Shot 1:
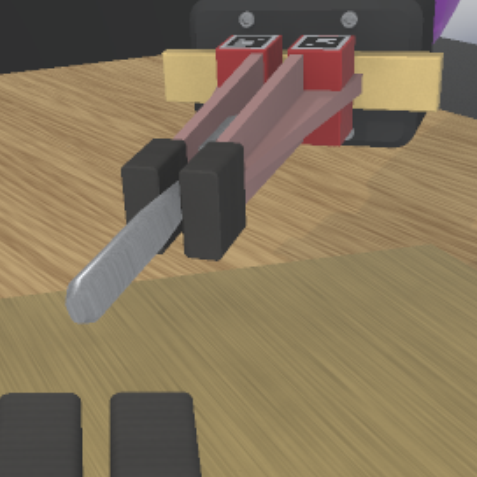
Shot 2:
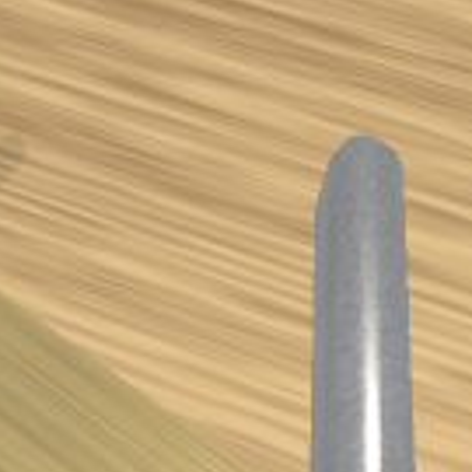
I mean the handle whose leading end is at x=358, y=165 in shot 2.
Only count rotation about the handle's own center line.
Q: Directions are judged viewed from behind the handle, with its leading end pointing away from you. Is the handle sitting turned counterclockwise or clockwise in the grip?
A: clockwise
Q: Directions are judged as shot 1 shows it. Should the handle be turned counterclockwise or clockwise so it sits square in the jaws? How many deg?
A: 15.4° clockwise
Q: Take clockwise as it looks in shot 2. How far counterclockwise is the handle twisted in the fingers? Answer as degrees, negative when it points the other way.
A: -15.4
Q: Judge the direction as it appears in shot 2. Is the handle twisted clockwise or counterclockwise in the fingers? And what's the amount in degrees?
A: 15.4° clockwise
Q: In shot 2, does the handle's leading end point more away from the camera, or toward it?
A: away
